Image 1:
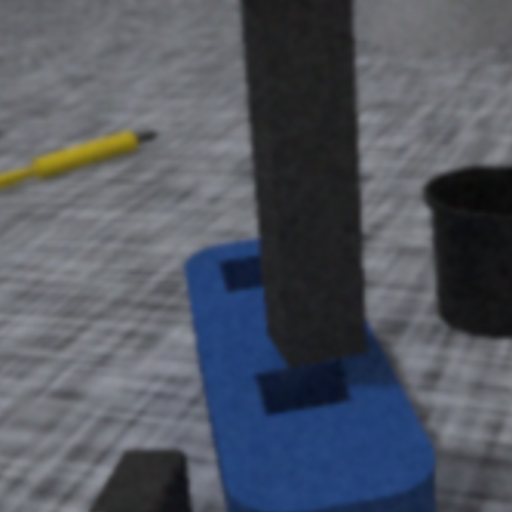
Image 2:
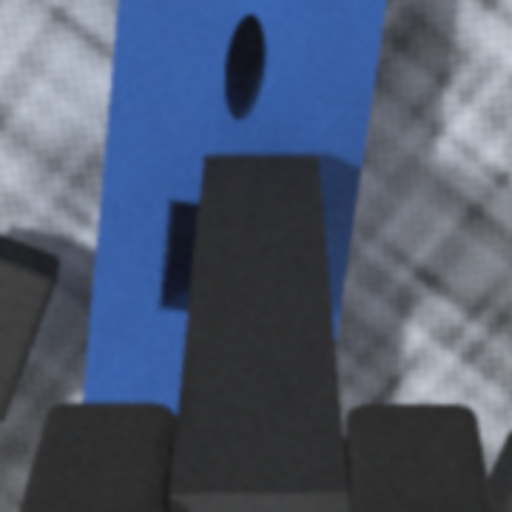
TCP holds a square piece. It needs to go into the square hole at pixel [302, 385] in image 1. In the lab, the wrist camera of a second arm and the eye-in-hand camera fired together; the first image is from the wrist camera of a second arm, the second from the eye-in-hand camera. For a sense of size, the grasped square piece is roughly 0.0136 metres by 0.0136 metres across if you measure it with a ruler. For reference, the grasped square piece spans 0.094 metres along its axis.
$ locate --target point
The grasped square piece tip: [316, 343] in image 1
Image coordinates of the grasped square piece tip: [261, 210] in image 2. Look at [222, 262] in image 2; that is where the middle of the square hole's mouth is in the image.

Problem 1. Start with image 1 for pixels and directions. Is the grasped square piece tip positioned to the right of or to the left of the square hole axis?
right
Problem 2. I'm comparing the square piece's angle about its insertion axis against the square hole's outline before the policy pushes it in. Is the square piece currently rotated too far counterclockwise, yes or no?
Yes.
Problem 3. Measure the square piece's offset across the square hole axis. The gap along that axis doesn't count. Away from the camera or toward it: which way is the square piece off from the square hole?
away
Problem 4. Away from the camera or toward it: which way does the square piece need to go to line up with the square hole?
toward
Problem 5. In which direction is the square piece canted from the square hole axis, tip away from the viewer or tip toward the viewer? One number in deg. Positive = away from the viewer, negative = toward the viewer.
-1
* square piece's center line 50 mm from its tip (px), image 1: [297, 50]
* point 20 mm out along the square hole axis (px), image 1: [292, 274]
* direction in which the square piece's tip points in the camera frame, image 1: [0.03, 0.82, 0.58]
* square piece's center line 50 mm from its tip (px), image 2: [260, 363]
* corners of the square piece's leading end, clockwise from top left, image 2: [204, 155], [318, 154], [317, 264], [206, 264]
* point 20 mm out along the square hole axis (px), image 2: [214, 322]
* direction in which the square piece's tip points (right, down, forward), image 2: [0.01, -0.43, 0.90]
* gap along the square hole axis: 3 mm
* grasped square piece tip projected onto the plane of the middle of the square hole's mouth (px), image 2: [262, 202]
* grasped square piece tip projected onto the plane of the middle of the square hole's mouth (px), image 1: [317, 358]
